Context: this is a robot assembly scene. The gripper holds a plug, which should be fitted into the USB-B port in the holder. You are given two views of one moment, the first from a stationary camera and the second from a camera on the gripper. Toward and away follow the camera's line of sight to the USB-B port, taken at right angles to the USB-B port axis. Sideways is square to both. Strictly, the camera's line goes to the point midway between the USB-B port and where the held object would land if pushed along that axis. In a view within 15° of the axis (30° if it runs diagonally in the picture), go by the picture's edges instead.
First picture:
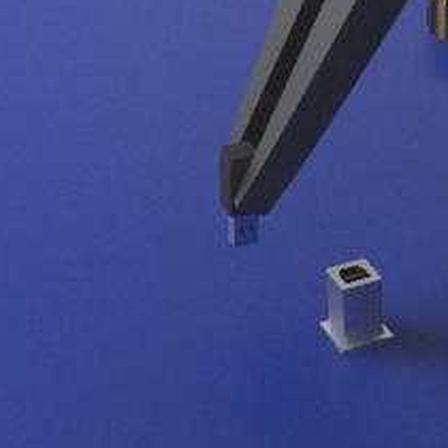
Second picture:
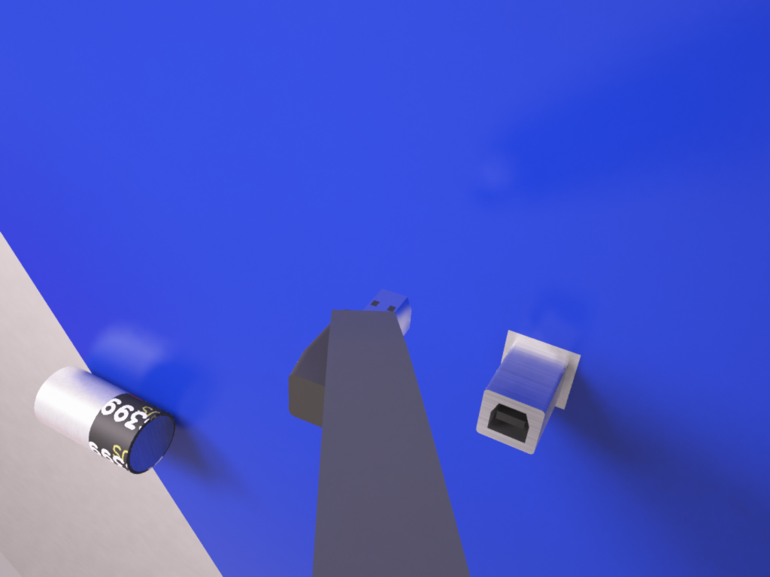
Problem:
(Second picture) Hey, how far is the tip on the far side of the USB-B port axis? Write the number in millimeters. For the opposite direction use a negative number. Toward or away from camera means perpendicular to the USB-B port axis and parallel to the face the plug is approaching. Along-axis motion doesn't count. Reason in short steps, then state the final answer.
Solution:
The second picture: tip at [393, 307], USB-B port at [509, 422]
The first picture: tip at [242, 239], USB-B port at [353, 273]
Let g be the gap along the axis, d the offset away from the second picture's camera, and s the offset to the right in the second picture
s ≈ -33.5 mm
In the second picture it looks -9.1 mm out along the axis: 0.68 g + 0.72 d + 0.12 s = -9.1
In the first picture it looks 12.2 mm out along the axis: 0.83 g - 0.55 d + 0.04 s = 12.2
Solving: g = 7.2 mm, d = -13.8 mm
Answer: -13.8

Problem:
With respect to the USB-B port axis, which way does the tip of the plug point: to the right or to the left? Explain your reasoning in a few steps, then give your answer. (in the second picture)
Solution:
Tip at [393, 307]
30 mm back along its center line: [320, 395]
If it were straight, that would be at [312, 390]
The difference has a component of 9.2 px to the right
At about 5.89 px/mm, that's 9.2 / 5.89 = 1.6 mm
Its tail end leans asin(1.6 / 30) = 3° that way, so its tip points to the left
Answer: left

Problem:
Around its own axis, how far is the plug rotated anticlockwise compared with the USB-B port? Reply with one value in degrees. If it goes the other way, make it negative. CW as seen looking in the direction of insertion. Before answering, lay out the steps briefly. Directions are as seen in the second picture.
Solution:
Across its tip, its midline runs from [376, 301] to [411, 312]
Matched to the USB-B port, that would run from [376, 301] to [411, 312]
So it's rolled about 0°
Answer: 0

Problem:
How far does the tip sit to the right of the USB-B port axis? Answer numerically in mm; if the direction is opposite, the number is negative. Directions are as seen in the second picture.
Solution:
-33.5
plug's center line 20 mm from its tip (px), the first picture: [241, 184]
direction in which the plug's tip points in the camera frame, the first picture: [0.03, 0.90, 0.43]
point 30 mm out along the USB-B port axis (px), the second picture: [456, 521]
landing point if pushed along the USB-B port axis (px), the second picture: [408, 291]
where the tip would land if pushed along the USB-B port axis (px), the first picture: [244, 258]

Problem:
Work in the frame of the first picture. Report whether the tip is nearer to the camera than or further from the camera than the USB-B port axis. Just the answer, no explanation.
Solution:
further

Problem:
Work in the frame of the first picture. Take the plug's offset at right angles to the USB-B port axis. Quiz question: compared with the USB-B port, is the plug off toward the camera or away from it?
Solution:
Away from it
